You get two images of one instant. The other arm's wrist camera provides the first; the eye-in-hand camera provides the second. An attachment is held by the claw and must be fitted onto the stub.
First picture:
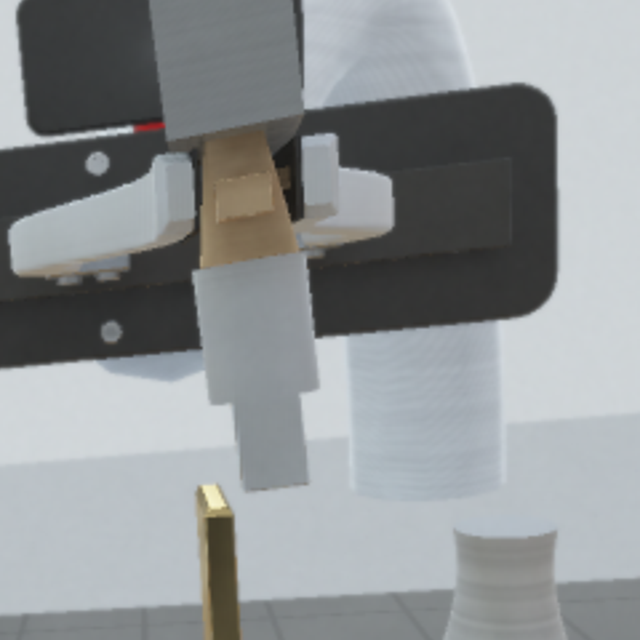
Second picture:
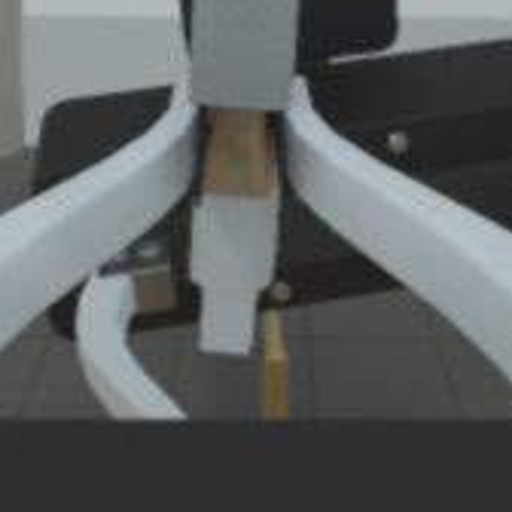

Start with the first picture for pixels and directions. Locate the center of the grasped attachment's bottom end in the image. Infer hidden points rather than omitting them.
(272, 477)

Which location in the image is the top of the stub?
(213, 495)

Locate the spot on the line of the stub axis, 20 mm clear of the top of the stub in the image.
(203, 332)

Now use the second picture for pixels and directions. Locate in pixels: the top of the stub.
(275, 330)

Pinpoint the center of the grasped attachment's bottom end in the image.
(230, 320)

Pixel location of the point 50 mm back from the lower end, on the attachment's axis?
(249, 12)

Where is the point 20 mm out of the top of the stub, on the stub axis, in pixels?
(275, 209)

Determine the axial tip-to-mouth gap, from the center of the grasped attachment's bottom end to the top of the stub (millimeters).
1.7 mm

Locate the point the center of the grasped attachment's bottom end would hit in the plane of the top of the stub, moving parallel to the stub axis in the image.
(230, 330)

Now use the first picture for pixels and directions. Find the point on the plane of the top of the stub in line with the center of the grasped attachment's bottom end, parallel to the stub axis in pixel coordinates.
(272, 491)

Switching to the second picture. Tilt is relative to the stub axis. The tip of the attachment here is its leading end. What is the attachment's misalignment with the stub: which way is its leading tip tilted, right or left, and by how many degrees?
Left, 4 degrees

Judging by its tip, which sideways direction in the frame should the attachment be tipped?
Right

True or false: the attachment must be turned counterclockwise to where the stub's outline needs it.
True

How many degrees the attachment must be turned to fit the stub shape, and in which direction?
5° counterclockwise

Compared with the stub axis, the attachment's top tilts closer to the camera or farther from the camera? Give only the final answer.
closer

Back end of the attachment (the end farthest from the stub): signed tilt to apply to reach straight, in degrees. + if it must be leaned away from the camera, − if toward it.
3°

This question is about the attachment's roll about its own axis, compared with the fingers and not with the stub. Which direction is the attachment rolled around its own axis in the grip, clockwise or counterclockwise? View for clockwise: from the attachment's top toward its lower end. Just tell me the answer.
clockwise

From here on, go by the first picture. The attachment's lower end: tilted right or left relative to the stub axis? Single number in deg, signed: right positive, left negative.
4

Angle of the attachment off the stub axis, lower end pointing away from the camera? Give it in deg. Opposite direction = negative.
-3

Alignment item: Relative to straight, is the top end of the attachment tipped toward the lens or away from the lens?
The top end is tipped 3° away from the lens.
